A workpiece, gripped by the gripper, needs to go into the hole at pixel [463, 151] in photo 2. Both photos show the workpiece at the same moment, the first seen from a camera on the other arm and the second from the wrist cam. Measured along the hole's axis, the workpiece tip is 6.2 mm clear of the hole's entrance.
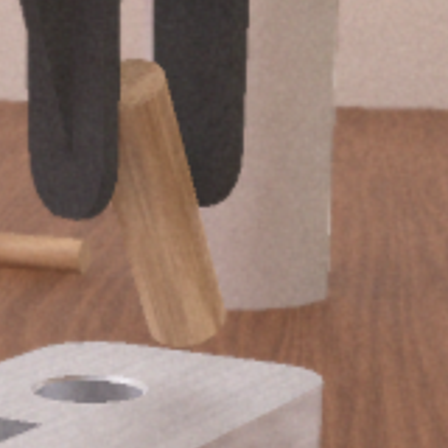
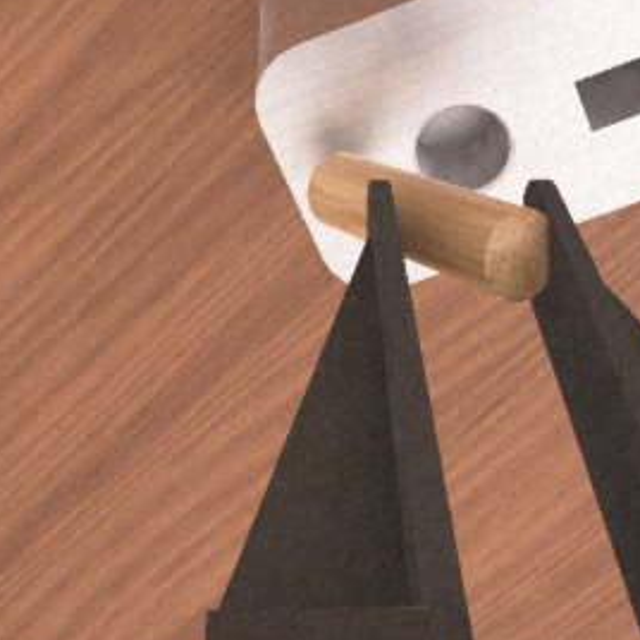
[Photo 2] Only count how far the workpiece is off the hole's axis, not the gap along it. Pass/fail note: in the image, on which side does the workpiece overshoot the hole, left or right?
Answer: Left
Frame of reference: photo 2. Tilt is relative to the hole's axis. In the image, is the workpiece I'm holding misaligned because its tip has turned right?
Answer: No
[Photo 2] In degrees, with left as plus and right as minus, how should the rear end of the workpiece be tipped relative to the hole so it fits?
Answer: +31.8°
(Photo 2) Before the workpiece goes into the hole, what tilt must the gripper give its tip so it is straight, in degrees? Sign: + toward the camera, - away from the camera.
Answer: +9.4°
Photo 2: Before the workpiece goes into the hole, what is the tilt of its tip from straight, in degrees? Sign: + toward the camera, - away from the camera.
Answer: -9.4°
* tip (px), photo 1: [187, 319]
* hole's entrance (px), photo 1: [89, 388]
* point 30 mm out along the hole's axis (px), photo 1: [90, 147]
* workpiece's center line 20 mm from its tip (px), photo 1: [154, 202]
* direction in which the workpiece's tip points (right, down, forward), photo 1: [0.22, 0.68, 0.69]
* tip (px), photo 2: [339, 189]
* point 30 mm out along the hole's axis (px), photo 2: [500, 269]
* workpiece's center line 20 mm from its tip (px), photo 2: [425, 220]
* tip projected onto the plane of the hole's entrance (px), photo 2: [337, 168]
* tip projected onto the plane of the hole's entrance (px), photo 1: [186, 365]
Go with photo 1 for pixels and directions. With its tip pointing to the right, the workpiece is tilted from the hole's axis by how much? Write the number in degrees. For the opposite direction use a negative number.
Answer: 13.2
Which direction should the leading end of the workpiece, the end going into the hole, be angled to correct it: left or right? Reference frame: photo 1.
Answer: left
